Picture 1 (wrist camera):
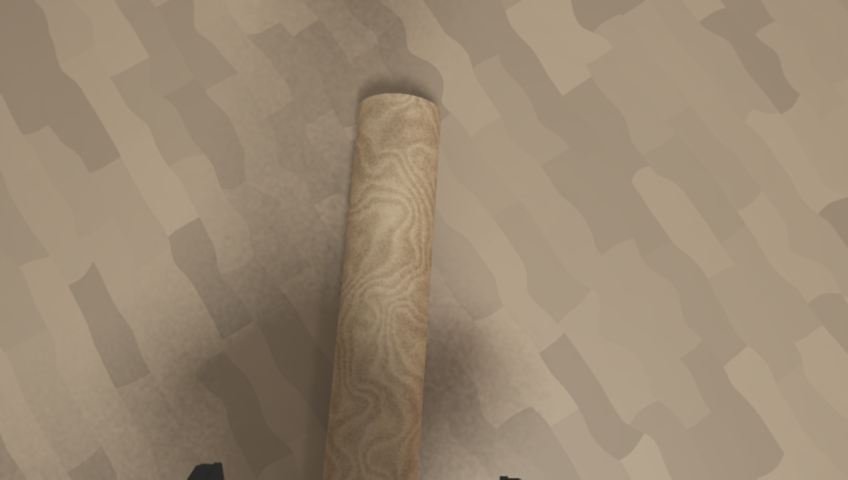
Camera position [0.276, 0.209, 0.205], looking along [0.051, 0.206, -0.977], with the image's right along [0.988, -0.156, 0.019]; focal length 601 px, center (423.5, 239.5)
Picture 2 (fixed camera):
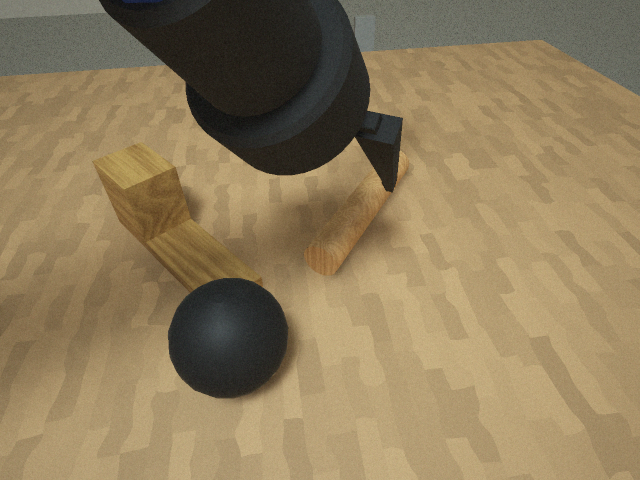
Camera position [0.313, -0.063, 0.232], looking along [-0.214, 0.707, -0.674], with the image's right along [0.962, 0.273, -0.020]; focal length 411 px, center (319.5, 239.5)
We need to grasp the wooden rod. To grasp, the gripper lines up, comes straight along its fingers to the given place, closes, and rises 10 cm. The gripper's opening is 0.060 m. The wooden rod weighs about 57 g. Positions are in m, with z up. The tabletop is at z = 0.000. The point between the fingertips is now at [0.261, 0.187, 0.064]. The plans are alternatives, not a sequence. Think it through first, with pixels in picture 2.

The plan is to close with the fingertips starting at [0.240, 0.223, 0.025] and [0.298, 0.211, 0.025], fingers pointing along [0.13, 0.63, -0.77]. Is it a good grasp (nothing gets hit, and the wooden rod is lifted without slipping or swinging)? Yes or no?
Open fingertips: [332, 186] and [398, 204]
Their height above the table: 0.025 m
Way in: clear.
The fingers overlap it by 0.007 m from their tips.
They meet a corner or a slope.
That's too steep for friction to hold.
Answer: No

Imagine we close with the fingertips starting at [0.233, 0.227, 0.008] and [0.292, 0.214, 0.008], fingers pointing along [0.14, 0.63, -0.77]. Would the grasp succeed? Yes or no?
Open fingertips: [326, 198] and [388, 217]
Their height above the table: 0.008 m
Way in: clear.
The fingers overlap it by 0.029 m from their tips.
Width at the pads: 0.028 m
Once gripped, the pads press on it head-on.
Weight: about 57 g
Center of mass: [363, 204]
The pads can hold that.
Answer: Yes

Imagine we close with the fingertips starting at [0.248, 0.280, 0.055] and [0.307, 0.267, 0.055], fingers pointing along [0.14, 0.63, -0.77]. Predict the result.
Open fingertips: [357, 126] and [420, 140]
Their height above the table: 0.055 m
Way in: clear.
Between the pads: nothing. They close 0.031 m short of it.
Answer: The fingers miss it, and close on air.
